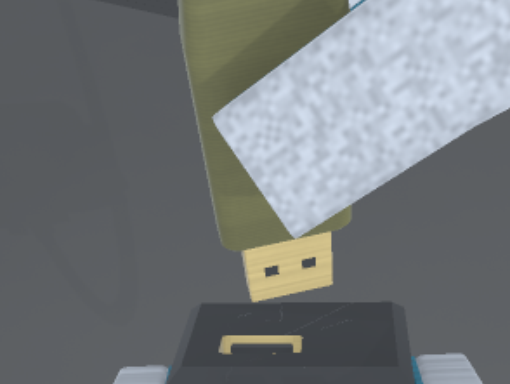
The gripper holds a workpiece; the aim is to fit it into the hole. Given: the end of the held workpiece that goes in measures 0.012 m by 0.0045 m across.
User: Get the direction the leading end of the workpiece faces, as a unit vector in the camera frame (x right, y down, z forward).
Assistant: [0.10, 0.59, 0.80]

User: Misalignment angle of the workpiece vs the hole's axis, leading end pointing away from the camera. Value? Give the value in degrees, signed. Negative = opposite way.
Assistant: 20.4

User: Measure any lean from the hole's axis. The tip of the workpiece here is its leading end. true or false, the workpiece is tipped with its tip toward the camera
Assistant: false

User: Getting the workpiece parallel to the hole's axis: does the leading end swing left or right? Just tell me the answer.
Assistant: Left

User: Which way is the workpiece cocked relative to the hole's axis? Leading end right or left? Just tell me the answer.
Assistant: Right

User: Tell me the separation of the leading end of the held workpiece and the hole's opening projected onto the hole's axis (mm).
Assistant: 10 mm

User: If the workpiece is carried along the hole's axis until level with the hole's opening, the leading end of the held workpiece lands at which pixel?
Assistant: (291, 344)

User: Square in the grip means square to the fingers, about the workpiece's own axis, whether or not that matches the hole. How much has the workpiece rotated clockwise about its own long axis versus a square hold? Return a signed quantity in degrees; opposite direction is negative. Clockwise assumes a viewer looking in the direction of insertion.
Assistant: -15.0

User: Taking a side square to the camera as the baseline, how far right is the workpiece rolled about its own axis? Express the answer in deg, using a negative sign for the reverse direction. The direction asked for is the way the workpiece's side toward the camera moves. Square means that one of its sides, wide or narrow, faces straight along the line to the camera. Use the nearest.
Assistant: 8.8

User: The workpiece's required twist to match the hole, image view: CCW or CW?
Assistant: CW

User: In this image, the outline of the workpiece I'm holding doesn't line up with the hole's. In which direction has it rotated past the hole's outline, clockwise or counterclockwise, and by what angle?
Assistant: Counterclockwise, 15.2°.

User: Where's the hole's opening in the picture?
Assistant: (260, 344)

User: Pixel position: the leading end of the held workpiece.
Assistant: (289, 283)
